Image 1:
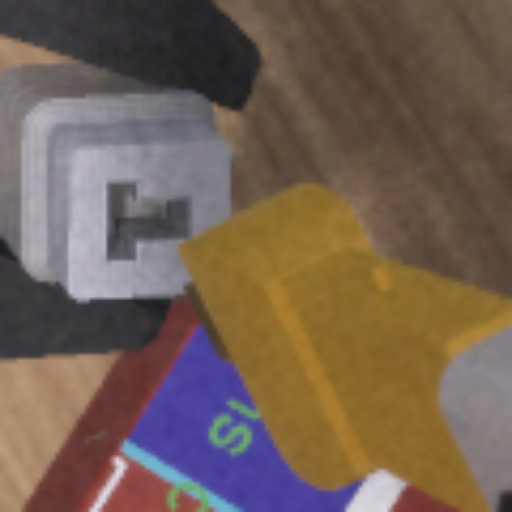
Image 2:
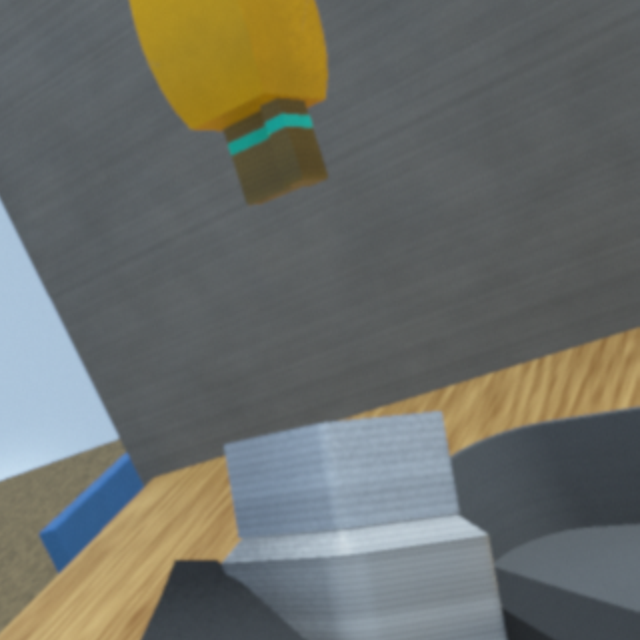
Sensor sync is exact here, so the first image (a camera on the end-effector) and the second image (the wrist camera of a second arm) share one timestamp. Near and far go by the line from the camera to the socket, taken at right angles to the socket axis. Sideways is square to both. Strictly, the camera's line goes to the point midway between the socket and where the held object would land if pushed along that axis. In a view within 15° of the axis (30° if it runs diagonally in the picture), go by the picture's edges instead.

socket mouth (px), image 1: (149,221)
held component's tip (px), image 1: (236,302)
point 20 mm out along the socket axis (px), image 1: (229,303)
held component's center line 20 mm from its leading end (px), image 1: (343,348)
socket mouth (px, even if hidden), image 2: (328,428)
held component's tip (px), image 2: (284,192)
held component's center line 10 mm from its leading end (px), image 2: (246,74)
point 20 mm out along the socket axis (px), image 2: (286,179)
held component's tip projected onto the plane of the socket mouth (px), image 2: (323,429)
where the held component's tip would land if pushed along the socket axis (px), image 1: (158,223)
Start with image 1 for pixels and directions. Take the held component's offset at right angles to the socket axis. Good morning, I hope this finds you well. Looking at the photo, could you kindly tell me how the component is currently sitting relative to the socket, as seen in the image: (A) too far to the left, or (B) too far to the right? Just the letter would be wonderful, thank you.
B
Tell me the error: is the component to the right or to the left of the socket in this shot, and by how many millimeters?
To the right, 0.7 millimeters
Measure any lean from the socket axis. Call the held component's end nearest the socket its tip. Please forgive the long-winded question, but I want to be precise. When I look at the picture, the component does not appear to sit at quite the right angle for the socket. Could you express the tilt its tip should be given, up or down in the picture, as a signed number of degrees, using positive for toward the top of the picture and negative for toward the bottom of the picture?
+9.9°
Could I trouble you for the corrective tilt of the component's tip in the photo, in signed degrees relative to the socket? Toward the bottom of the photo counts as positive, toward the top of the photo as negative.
-9.9°
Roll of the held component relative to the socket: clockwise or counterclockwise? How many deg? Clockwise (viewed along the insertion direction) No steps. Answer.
24.8° counterclockwise
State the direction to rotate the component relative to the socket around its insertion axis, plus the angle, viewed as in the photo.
clockwise, 24.8°
